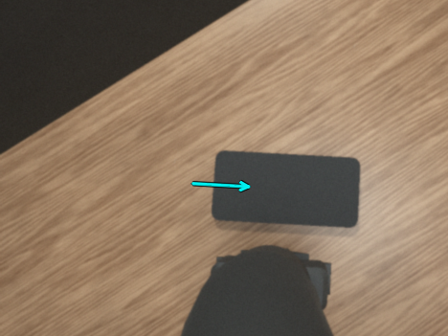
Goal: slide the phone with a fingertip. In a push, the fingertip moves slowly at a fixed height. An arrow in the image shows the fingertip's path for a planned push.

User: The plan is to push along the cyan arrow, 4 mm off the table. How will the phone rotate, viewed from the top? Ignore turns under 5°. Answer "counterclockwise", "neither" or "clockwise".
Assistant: neither
